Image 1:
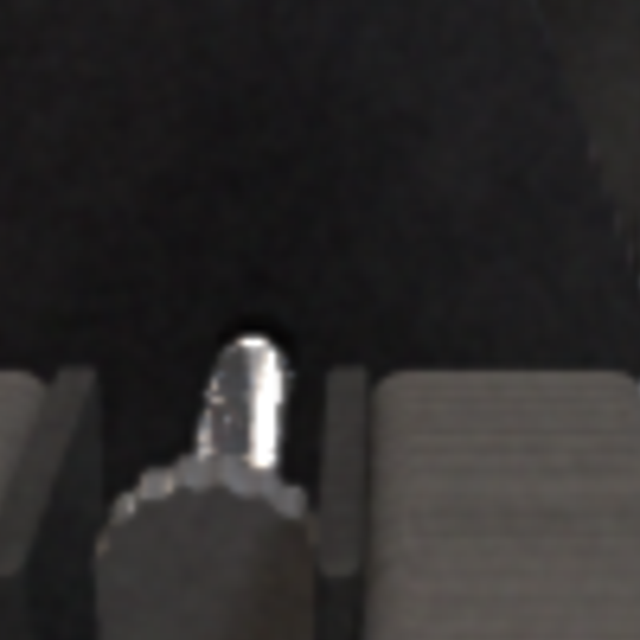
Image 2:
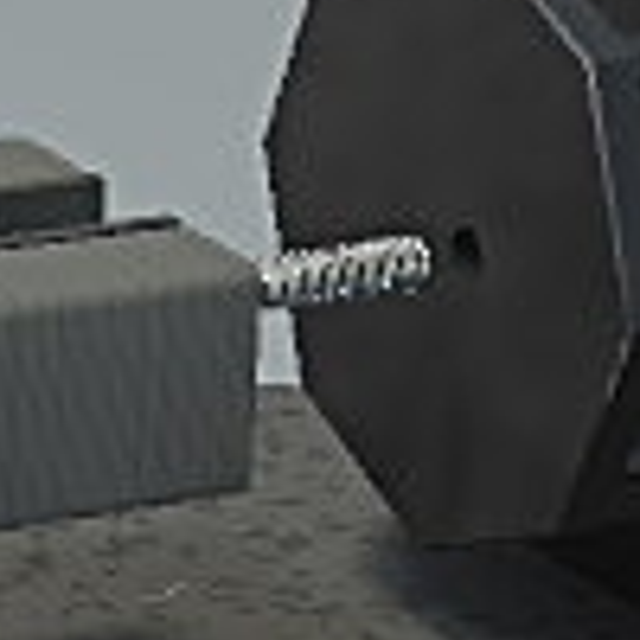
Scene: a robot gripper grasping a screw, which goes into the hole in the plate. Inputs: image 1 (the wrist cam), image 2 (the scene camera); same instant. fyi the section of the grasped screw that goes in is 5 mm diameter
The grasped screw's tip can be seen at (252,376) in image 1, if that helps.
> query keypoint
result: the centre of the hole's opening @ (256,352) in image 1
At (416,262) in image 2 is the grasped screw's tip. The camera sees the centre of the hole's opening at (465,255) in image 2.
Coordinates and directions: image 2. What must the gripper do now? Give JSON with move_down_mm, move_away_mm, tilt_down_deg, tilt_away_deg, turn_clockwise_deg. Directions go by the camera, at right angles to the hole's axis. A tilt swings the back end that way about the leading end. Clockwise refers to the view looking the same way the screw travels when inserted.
{"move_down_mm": 0.0, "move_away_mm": 0.1, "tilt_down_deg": 0, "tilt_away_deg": 0, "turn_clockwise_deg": 0}
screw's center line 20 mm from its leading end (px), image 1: (230,490)
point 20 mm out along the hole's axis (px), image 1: (237,457)
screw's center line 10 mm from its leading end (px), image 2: (321,275)
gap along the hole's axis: 5 mm
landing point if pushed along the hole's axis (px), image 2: (466,255)
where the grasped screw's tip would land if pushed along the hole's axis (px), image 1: (256,351)
